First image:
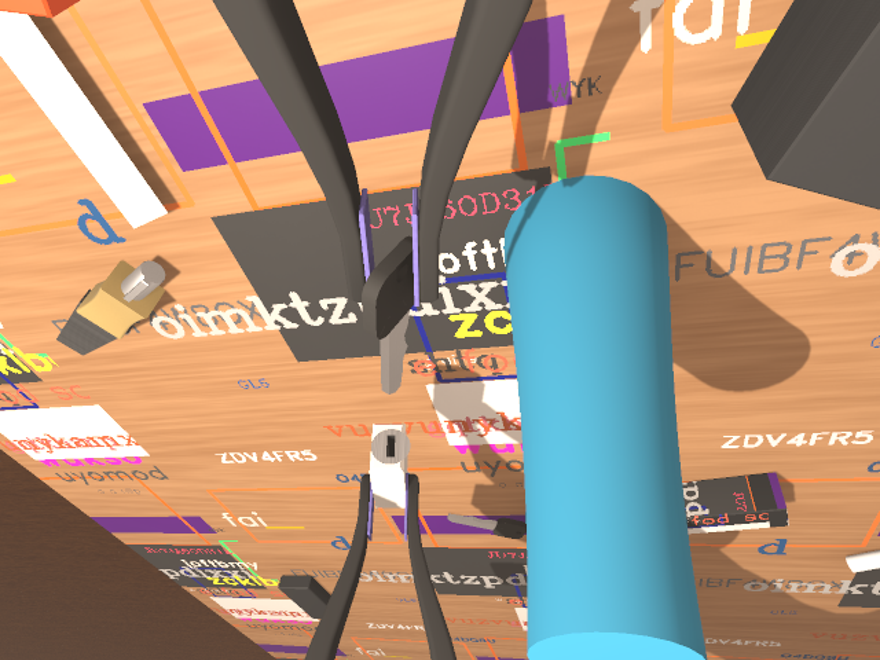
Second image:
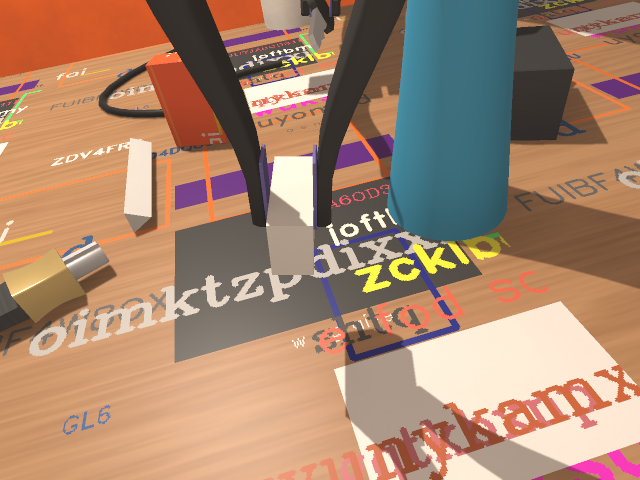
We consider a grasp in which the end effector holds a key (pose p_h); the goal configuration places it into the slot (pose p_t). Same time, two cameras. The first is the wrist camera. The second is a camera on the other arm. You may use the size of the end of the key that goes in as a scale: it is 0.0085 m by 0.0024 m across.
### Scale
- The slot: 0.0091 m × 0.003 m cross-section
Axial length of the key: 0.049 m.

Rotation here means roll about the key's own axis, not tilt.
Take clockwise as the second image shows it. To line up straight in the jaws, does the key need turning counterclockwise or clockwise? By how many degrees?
clockwise, 32°

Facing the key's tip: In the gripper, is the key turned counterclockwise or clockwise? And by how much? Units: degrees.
counterclockwise, 32°

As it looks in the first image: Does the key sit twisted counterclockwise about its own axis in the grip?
no

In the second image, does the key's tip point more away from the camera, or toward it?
toward
